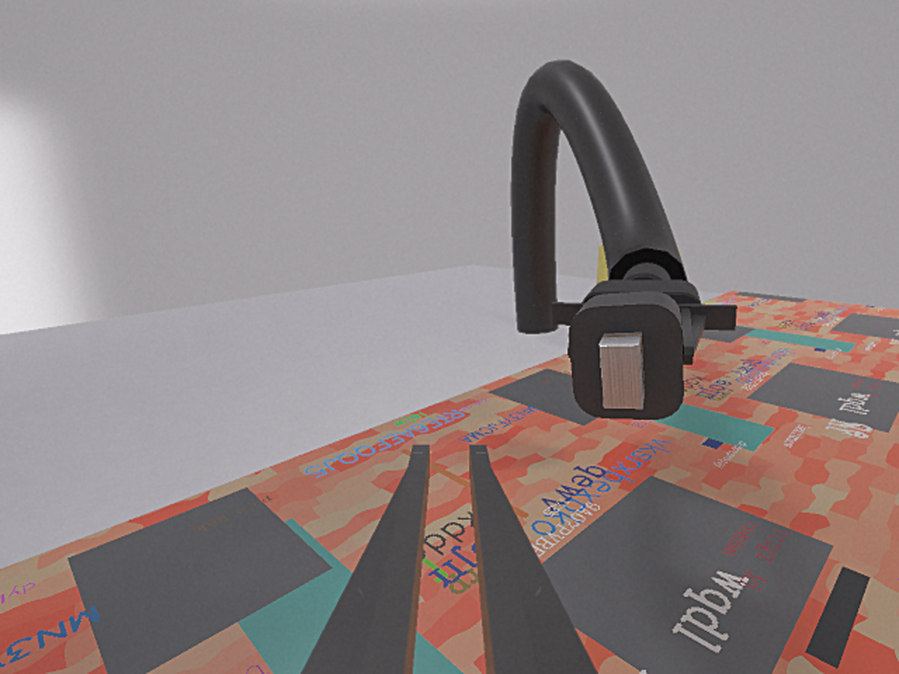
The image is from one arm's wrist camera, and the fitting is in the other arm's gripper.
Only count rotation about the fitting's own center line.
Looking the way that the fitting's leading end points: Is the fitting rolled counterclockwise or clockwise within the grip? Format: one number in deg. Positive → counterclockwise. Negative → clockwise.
-5
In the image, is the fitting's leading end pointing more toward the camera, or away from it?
Toward
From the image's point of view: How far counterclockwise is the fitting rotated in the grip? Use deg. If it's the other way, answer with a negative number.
+5
